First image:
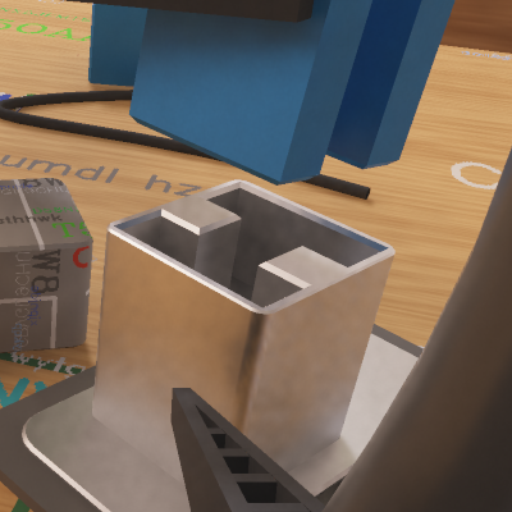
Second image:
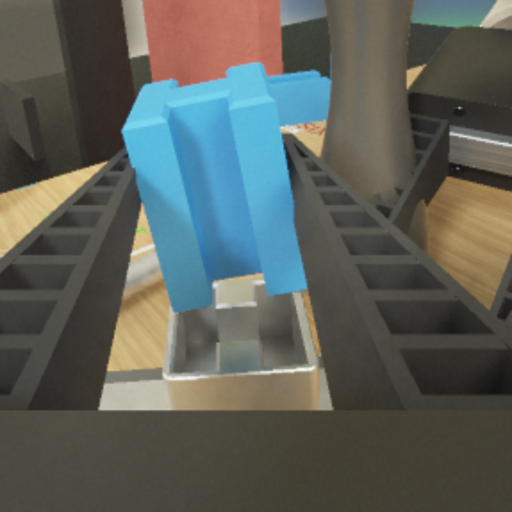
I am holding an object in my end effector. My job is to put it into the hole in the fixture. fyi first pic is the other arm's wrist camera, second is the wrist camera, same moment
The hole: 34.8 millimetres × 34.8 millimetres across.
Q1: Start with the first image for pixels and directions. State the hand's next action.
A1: Swing the object's top 4° left and 5° to the near side, pivoting on its tip. Shift the object 1.0 mm right and 1.3 mm to the far side. Then slide it straight in.
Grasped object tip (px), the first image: [262, 143]
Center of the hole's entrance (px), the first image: [250, 236]
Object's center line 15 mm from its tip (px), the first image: [285, 54]
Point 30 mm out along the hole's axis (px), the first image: [280, 75]
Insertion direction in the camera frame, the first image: [-0.04, 0.80, 0.59]
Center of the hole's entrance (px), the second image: [237, 320]
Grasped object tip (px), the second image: [238, 265]
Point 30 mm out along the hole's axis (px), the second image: [229, 228]
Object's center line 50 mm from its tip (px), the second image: [199, 92]
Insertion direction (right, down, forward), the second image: [0.08, 0.93, 0.35]
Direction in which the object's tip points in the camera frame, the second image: [0.20, 0.92, 0.33]
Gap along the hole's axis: 18.5 mm
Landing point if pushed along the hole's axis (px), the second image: [243, 320]
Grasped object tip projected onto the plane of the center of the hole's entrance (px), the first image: [244, 239]
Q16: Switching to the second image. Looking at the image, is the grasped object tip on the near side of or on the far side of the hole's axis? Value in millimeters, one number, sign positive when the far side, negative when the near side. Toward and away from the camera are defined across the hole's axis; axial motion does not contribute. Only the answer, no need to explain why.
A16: 0.0
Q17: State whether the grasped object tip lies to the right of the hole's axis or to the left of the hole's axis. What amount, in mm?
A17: Right, 1.6 mm
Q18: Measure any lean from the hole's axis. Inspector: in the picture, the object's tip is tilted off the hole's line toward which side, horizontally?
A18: Right
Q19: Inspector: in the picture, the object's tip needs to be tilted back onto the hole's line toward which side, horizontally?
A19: Left
